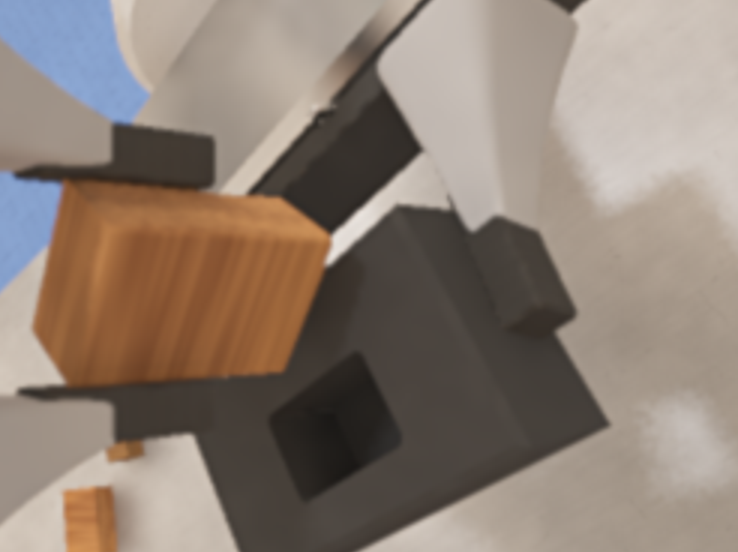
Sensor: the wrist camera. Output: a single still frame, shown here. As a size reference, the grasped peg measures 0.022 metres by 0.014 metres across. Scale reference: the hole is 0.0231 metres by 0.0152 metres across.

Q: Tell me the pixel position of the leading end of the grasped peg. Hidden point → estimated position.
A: (279, 285)
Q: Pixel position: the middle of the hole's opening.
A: (329, 429)
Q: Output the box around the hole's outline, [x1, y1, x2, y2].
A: [265, 346, 406, 505]
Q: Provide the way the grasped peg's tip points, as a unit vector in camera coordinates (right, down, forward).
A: [0.81, -0.03, 0.59]
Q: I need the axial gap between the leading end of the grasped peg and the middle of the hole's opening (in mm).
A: 6.7 mm
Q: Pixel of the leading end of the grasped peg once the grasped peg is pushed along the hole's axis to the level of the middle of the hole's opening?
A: (310, 285)
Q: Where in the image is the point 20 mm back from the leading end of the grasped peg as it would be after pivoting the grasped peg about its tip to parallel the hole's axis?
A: (170, 286)
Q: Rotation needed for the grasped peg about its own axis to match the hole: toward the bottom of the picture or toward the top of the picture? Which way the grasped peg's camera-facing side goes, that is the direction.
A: down
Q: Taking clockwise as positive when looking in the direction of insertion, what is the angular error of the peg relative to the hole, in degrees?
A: -27.0°
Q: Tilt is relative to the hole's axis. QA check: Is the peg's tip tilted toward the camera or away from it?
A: The tip is tilted 5.2° toward the camera.
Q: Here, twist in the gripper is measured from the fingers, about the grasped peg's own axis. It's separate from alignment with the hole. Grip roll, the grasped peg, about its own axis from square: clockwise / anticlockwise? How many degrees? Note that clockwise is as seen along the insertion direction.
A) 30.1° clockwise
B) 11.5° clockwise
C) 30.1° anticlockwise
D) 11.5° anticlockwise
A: A
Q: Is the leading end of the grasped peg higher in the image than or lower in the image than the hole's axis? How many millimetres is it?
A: higher, 21.9 mm
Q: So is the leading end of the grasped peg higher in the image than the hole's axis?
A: yes
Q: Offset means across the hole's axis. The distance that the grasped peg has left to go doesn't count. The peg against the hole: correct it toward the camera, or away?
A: toward the camera
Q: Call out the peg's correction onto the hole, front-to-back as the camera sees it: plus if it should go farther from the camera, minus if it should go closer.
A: -1.0 mm
